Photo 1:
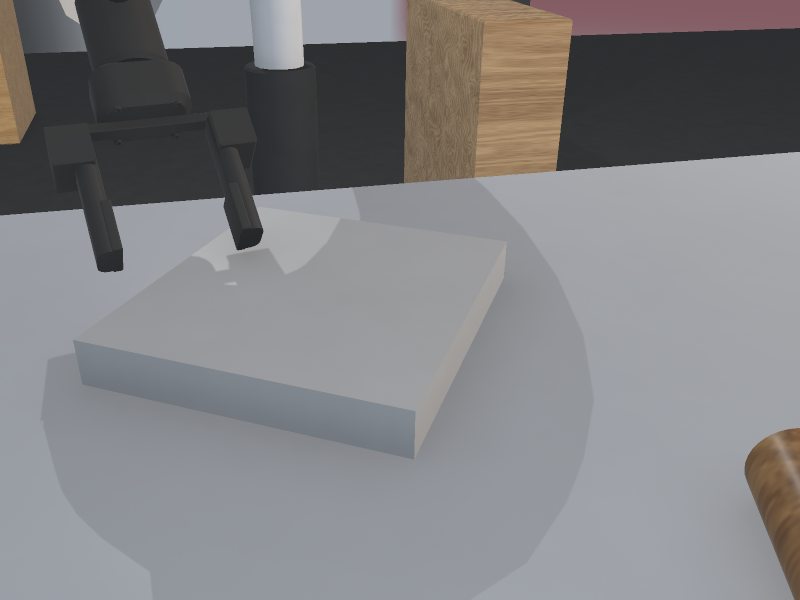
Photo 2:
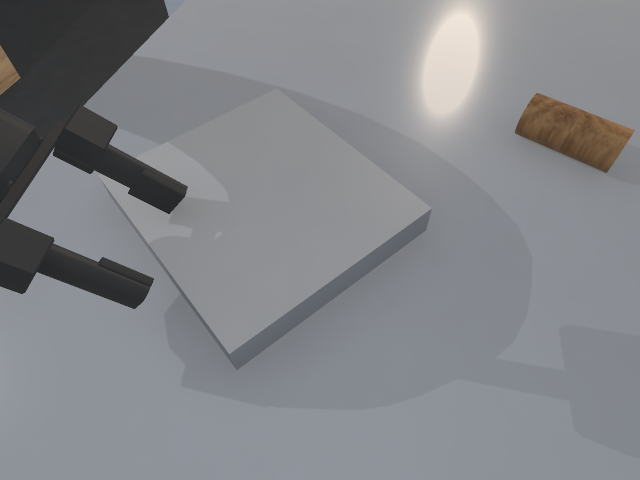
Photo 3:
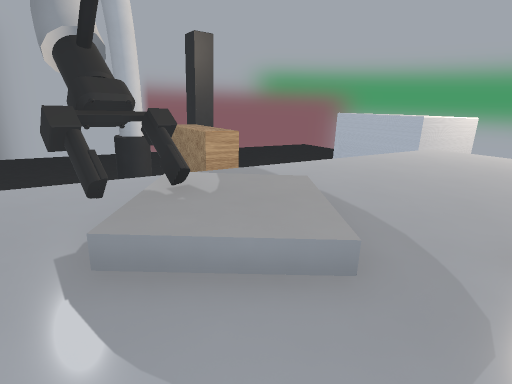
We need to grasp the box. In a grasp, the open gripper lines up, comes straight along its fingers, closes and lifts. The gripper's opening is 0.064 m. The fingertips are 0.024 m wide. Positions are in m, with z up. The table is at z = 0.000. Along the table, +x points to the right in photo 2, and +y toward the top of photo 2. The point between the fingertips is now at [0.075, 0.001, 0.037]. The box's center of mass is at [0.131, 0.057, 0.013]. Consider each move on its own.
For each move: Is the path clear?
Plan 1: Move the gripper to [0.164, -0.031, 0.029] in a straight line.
No
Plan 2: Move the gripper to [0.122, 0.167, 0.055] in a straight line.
Yes
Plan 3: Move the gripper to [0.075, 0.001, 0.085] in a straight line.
Yes
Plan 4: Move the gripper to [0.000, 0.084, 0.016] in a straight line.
No
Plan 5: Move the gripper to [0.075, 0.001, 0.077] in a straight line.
Yes
